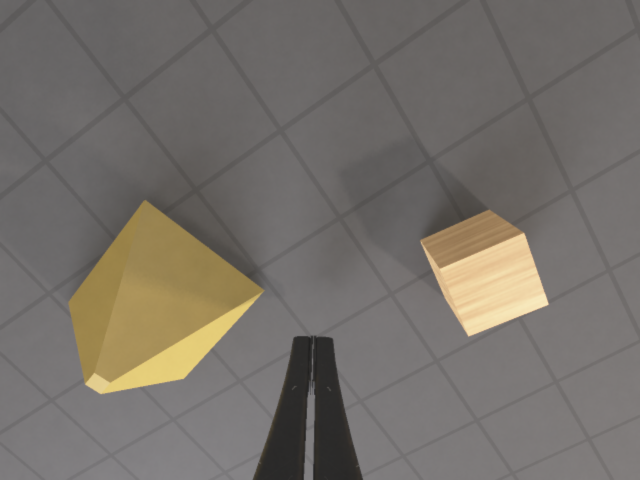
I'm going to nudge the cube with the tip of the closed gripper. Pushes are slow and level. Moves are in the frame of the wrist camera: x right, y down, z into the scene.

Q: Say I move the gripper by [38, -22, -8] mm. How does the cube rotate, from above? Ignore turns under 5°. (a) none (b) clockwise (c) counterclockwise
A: b

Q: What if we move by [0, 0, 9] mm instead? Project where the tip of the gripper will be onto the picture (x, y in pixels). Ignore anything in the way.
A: [313, 334]

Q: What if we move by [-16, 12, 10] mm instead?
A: [263, 369]
